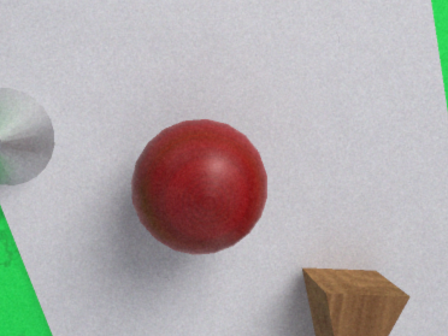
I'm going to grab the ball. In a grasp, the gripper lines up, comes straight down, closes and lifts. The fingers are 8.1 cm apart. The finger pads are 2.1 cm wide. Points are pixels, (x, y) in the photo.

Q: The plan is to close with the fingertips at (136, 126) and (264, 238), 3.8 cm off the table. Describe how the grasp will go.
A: It's held firmly, and lifts cleanly.
